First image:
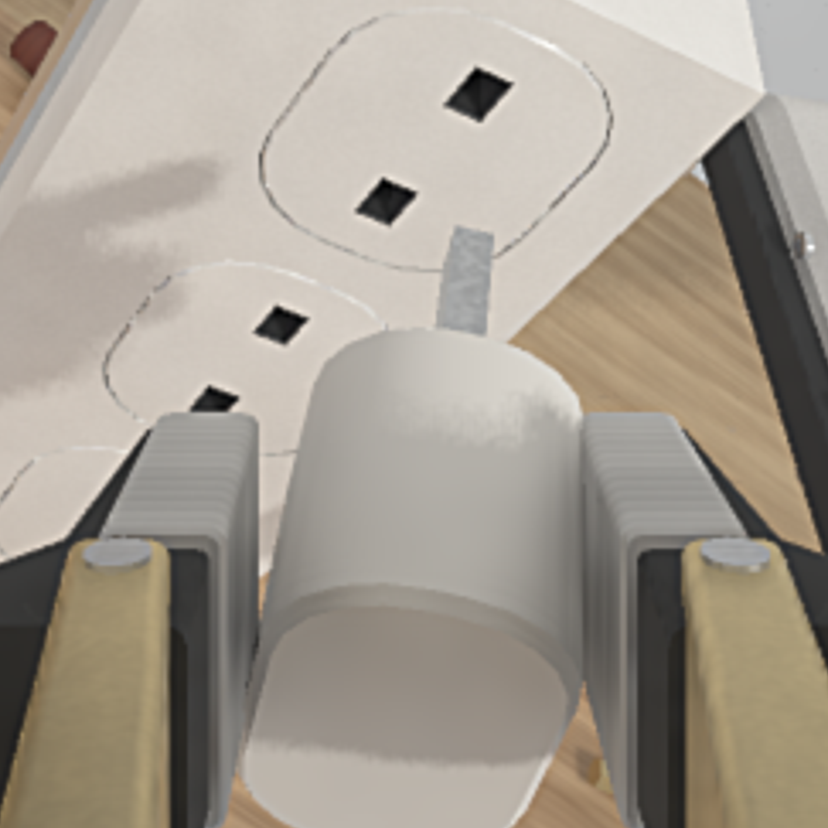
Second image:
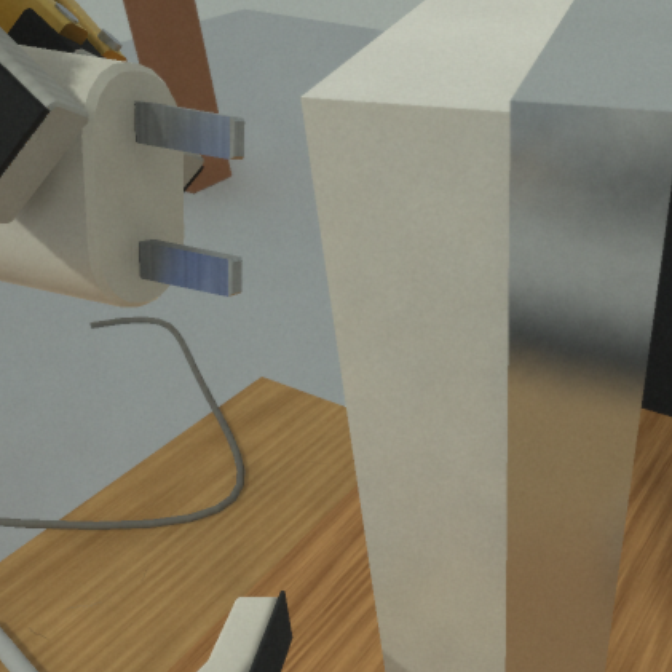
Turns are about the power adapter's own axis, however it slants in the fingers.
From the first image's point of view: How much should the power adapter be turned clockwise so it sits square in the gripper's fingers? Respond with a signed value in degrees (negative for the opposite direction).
-11
